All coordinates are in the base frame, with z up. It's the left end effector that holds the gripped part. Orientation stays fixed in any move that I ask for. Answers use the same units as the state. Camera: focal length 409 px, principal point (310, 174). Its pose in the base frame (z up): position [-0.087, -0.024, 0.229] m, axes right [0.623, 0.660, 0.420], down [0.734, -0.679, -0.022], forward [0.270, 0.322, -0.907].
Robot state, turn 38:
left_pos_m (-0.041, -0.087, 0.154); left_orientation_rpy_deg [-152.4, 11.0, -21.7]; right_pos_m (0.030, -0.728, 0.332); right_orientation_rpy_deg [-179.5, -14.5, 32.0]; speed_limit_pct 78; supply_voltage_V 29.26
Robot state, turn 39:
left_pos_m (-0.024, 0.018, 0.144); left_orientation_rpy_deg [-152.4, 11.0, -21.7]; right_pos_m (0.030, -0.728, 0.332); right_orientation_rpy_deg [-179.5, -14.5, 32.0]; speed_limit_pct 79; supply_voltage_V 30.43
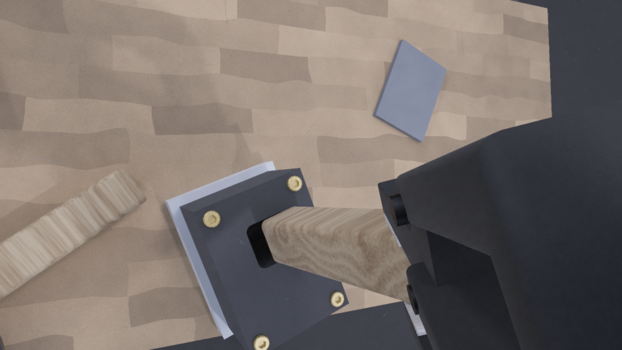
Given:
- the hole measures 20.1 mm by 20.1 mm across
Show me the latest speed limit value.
79%
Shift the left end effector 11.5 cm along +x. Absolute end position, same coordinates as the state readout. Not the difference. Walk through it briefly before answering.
Now at (-0.024, 0.018, 0.144)
Move by (0.115, 0.000, 0.000)
x: -0.024 + 0.115 = 0.091
y: 0.018 + 0.000 = 0.018
z: 0.144 + 0.000 = 0.144
So: (0.091, 0.018, 0.144)
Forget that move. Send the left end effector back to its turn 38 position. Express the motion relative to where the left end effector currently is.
(-0.017, -0.105, 0.010)
